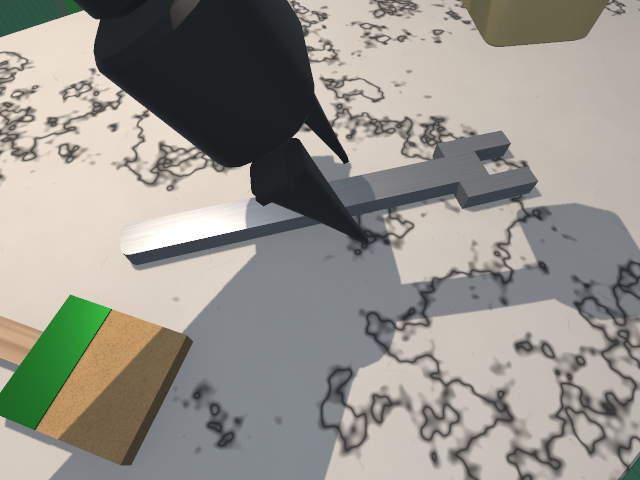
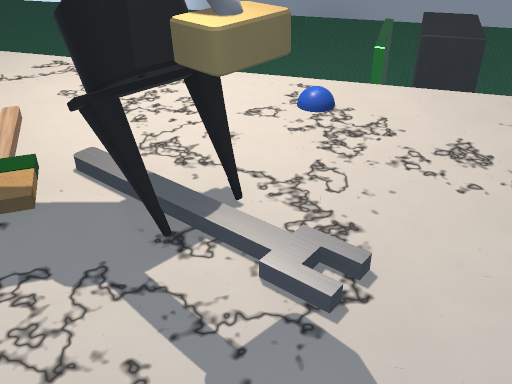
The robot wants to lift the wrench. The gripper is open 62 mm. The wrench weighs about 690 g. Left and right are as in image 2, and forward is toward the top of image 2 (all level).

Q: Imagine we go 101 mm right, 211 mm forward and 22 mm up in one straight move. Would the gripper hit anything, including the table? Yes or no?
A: Yes
